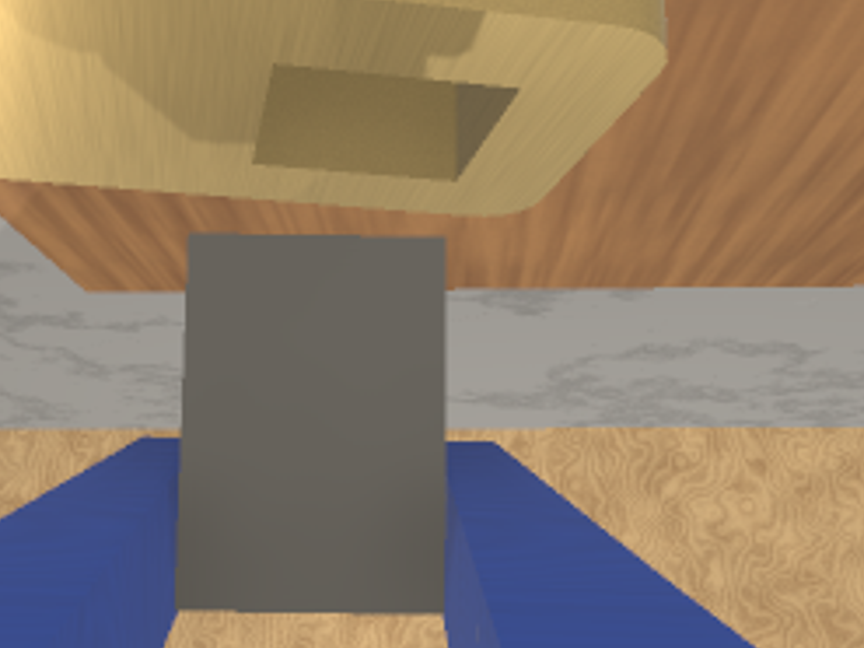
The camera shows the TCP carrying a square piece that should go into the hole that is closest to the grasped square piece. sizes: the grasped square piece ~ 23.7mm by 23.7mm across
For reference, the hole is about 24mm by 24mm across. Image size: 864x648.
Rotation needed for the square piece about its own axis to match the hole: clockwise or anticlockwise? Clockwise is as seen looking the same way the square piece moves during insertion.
Clockwise
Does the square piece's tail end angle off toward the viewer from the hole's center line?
No
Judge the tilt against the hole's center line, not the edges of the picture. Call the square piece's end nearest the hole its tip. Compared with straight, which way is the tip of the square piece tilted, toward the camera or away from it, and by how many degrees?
Toward the camera, 3°
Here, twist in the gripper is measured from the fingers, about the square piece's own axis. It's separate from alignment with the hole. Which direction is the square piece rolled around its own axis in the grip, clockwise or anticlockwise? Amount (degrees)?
0 deg
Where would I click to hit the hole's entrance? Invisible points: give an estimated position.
(375, 129)
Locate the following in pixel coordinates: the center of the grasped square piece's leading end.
(321, 267)
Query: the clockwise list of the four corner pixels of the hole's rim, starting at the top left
(273, 63), (521, 88), (456, 181), (251, 164)
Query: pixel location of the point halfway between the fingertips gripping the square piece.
(318, 495)
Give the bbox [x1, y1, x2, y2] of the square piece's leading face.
[188, 233, 446, 295]
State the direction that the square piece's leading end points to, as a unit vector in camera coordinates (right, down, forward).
[0.01, -0.99, 0.14]
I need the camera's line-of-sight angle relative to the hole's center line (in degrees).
65 deg
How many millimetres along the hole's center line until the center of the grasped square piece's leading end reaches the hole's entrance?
15.3 mm
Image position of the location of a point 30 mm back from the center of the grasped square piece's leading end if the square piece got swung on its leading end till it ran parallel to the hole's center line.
(315, 564)
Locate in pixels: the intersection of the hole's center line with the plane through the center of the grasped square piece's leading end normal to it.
(373, 268)
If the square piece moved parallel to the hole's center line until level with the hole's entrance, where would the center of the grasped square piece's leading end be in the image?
(324, 127)
